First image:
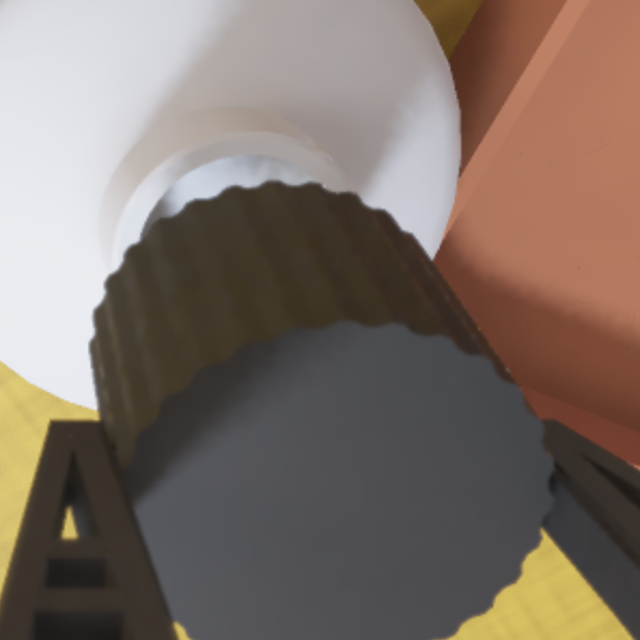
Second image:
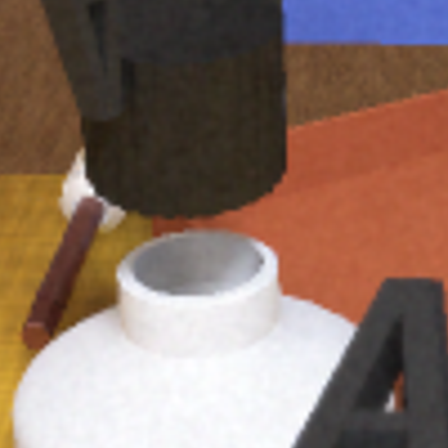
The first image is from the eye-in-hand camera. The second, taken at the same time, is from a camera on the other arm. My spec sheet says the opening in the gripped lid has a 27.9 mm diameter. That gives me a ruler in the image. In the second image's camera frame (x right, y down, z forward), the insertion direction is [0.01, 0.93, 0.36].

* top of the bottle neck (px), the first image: (240, 254)
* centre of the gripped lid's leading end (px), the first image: (264, 340)
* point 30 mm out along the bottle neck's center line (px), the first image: (332, 386)
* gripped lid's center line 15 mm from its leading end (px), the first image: (300, 430)
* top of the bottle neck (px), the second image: (197, 264)
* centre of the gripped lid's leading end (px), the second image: (186, 166)
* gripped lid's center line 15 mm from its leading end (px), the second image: (182, 82)
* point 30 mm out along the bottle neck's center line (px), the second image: (188, 95)
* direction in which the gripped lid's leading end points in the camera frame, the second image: [-0.01, 0.89, 0.45]
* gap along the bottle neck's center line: 19 mm
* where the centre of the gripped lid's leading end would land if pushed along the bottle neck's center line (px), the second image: (192, 272)
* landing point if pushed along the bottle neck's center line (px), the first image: (214, 263)
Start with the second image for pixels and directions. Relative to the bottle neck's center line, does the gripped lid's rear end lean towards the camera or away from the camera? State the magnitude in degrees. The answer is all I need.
5.7° towards
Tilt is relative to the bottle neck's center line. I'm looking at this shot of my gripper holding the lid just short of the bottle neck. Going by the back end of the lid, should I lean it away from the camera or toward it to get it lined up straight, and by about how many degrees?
Away from the camera, 5.7°
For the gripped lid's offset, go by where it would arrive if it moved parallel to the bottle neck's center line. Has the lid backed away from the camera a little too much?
No
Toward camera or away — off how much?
3 mm toward the camera.
